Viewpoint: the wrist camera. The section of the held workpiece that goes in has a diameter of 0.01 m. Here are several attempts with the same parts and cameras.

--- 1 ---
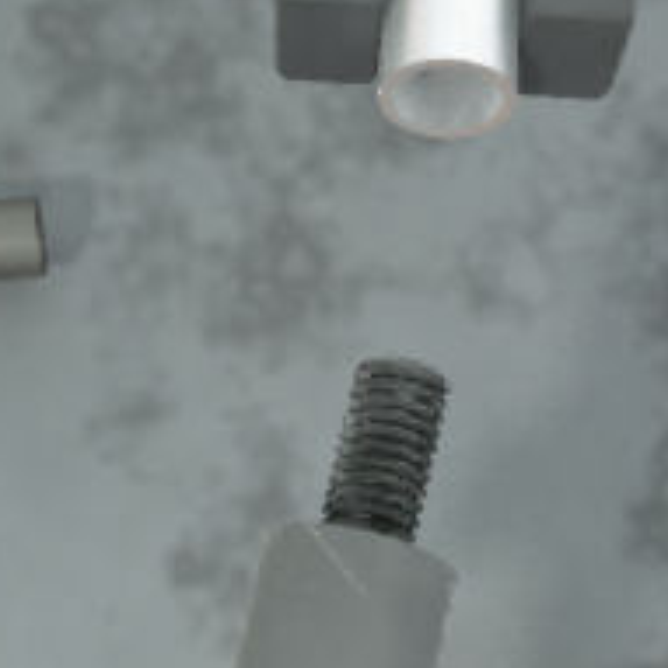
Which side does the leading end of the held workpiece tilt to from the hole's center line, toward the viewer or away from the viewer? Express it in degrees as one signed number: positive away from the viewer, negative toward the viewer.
0

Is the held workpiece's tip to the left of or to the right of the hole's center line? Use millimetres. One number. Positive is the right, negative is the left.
-3

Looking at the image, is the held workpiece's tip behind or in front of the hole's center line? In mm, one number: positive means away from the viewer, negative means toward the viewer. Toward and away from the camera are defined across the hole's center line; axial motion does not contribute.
+6

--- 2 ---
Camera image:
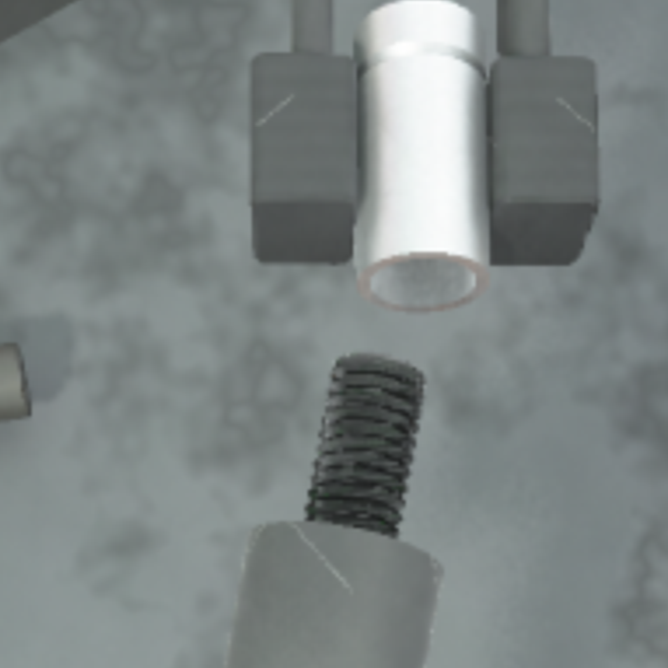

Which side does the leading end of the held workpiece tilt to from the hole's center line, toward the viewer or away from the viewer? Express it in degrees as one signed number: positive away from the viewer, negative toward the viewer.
+1

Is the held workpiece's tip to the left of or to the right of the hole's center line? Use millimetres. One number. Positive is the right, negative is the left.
-5

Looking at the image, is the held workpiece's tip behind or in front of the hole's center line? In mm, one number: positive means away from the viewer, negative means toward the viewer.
0

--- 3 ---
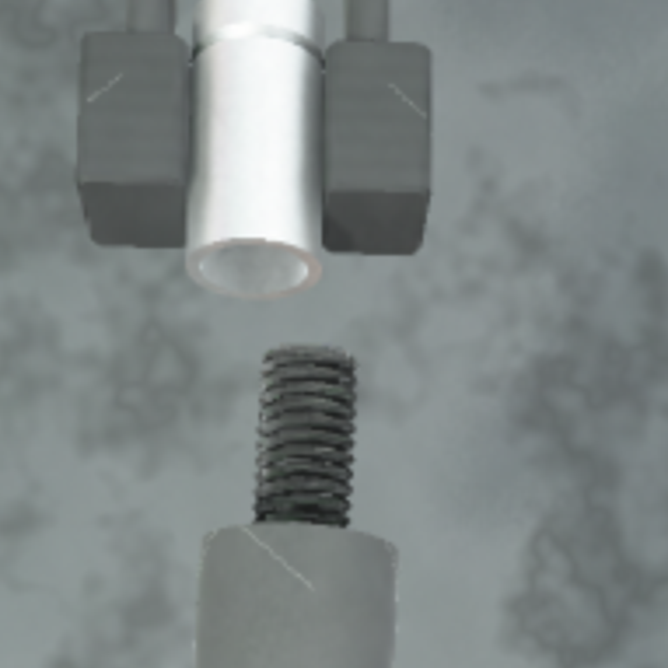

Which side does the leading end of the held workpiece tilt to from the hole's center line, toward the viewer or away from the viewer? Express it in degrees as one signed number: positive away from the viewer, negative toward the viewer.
-1

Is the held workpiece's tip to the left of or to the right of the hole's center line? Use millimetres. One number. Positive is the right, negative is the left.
+6

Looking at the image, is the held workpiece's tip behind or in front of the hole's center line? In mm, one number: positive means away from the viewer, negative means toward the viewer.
0

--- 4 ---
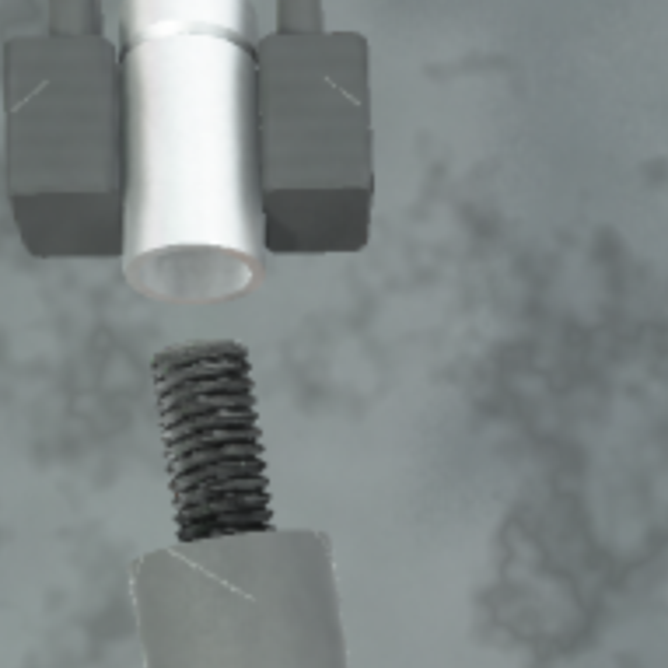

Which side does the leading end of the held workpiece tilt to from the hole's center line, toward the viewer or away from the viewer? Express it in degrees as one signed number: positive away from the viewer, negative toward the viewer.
-5

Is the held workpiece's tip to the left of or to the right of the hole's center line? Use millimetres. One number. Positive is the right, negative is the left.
0

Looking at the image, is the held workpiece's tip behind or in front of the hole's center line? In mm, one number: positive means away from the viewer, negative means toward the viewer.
0
